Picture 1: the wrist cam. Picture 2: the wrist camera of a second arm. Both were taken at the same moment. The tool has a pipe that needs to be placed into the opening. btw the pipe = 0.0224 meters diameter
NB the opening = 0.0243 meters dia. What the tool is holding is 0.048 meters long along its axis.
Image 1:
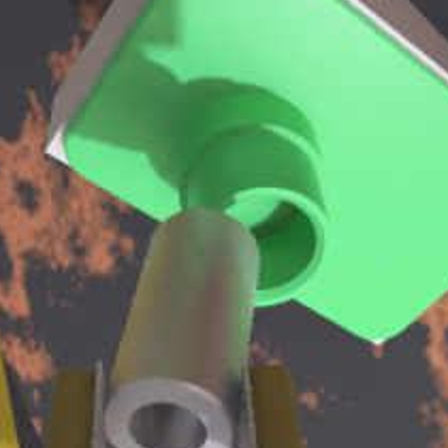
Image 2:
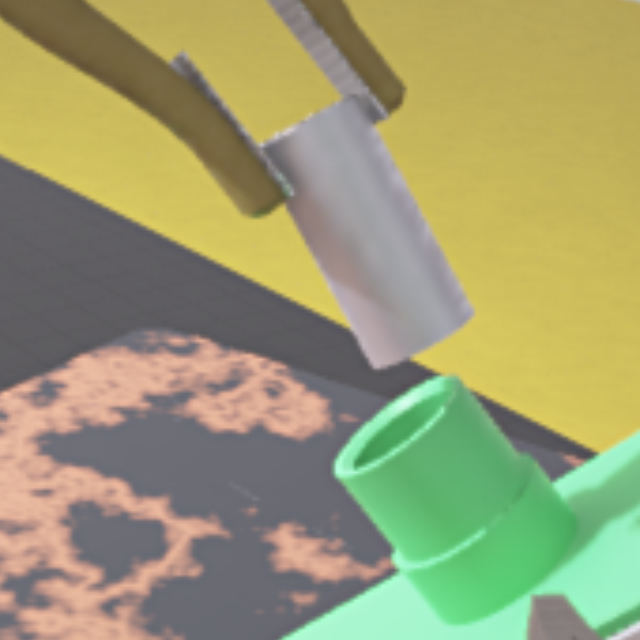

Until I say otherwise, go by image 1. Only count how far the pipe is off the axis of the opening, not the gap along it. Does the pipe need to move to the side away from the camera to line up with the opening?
Yes
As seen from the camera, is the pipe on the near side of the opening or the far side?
near
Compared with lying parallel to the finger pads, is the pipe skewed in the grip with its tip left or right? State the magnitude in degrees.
Right, 10°
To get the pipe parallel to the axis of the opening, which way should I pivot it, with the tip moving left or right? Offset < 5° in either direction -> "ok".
Left
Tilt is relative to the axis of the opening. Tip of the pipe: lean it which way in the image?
Left
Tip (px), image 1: [204, 256]
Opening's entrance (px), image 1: [261, 250]
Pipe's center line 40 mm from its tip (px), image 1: [174, 396]
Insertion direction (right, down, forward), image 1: [-0.03, -0.72, 0.69]
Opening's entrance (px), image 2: [397, 424]
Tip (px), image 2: [423, 339]
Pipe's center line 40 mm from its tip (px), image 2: [324, 156]
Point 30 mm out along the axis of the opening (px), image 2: [304, 306]
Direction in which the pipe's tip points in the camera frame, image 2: [0.49, 0.87, 0.08]
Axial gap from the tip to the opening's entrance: 1.11 cm
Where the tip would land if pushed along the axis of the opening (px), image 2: [457, 383]
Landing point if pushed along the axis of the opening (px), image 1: [202, 225]
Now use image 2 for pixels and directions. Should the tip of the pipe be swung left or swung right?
It should be swung right.
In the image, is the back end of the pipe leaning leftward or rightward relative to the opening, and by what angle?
Rightward, 9°
